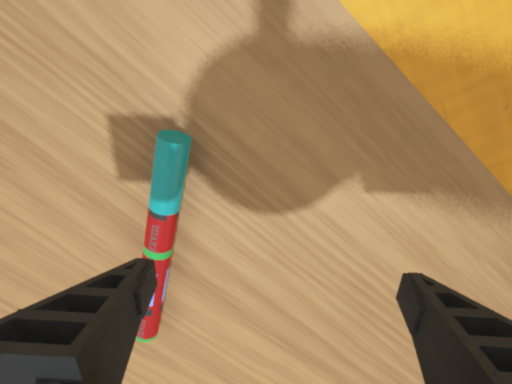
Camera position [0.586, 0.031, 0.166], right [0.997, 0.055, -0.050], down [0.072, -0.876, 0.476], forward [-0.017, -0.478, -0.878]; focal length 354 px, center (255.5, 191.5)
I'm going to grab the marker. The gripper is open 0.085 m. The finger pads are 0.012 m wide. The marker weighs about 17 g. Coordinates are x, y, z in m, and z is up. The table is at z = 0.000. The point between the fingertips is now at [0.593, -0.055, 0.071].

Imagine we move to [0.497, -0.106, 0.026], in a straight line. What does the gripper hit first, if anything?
Nothing

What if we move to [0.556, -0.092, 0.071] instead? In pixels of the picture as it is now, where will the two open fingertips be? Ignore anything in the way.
[74, 334] and [284, 347]

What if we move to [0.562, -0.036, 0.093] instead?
[16, 266] and [326, 282]
